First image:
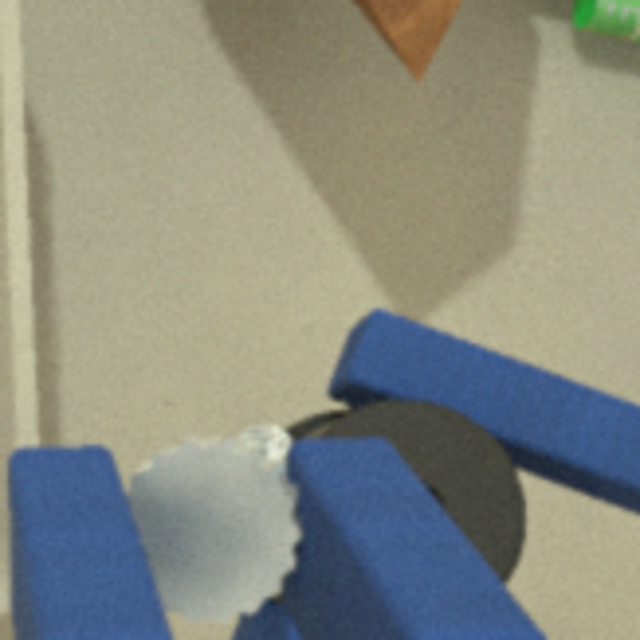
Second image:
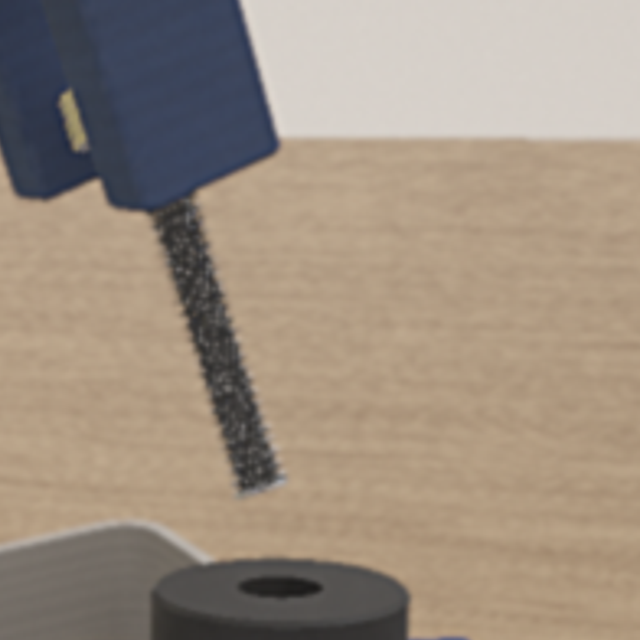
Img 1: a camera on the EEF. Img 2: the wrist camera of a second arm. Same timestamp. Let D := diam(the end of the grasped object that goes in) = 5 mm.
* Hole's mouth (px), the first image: [407, 517]
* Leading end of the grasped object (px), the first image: [264, 453]
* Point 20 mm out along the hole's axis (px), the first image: [467, 504]
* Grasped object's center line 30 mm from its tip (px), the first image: [214, 521]
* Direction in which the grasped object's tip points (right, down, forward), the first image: [0.27, -0.19, 0.95]
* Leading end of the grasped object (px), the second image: [261, 491]
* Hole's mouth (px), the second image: [279, 587]
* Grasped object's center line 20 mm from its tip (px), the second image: [186, 251]
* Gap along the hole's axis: 5 mm
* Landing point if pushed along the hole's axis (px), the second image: [260, 546]
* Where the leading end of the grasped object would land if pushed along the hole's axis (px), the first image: [256, 458]
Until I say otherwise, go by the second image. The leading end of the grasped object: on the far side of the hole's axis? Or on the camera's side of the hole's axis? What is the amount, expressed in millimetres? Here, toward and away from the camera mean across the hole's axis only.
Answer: Far side, 13 mm
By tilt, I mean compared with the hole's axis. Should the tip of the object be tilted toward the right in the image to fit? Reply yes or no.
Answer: no
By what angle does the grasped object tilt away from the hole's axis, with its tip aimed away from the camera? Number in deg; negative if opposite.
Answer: -7
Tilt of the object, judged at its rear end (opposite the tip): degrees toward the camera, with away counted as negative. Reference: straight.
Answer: -7°
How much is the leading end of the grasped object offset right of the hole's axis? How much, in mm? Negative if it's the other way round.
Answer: -2
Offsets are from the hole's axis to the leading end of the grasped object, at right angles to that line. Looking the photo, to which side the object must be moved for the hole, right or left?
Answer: Right
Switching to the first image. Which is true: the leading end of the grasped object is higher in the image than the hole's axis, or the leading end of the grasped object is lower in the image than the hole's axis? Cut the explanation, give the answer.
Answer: Higher
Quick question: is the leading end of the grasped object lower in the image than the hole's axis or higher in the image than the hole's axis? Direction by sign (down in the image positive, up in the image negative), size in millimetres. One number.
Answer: -5
